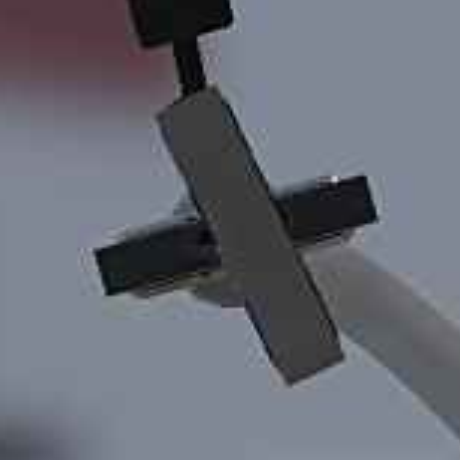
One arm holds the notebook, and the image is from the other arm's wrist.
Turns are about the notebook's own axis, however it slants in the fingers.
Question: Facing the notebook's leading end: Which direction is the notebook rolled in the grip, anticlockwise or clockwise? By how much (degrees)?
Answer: anticlockwise, 11 degrees

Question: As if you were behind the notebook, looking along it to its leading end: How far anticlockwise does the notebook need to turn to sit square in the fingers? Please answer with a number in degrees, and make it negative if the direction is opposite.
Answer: 11

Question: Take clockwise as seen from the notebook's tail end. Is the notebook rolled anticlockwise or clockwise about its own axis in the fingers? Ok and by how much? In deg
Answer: clockwise, 11 degrees
